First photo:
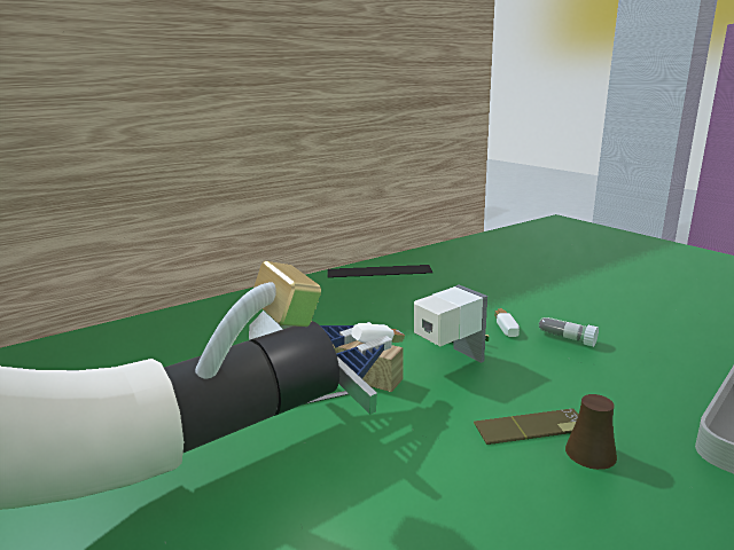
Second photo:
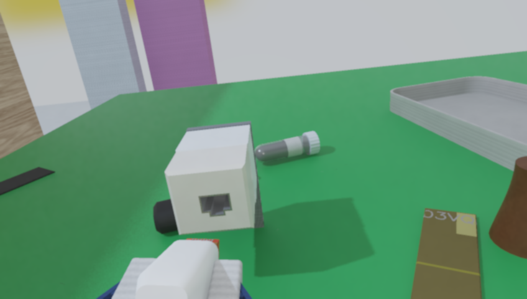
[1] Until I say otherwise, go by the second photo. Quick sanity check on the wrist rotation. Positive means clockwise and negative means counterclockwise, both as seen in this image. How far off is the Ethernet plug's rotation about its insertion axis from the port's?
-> 8°
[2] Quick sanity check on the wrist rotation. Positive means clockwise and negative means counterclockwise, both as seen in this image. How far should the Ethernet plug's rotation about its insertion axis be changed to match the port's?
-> -8°
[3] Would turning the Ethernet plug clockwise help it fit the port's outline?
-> No.
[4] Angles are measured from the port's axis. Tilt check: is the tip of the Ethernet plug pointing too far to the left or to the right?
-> right
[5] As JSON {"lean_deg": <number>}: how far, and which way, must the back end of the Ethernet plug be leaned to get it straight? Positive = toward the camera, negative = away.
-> {"lean_deg": -20}
